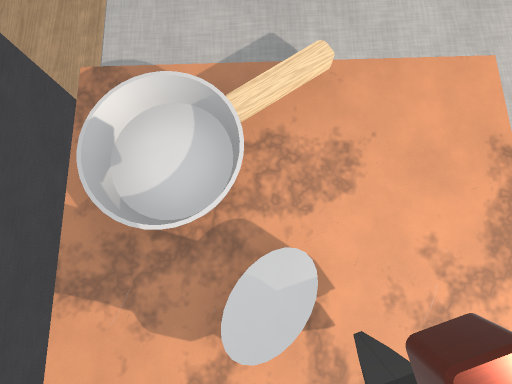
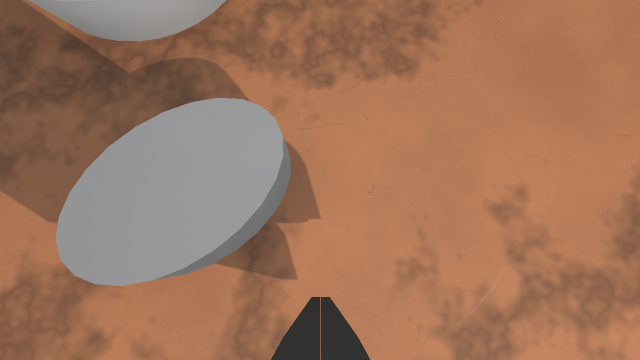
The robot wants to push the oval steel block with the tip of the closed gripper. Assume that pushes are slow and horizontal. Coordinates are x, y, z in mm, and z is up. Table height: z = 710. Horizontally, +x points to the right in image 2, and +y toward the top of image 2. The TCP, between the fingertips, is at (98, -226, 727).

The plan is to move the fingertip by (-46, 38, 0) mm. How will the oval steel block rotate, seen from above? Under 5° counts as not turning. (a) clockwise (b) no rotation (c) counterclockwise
b

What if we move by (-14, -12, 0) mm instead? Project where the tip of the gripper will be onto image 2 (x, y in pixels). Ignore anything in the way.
(282, 343)
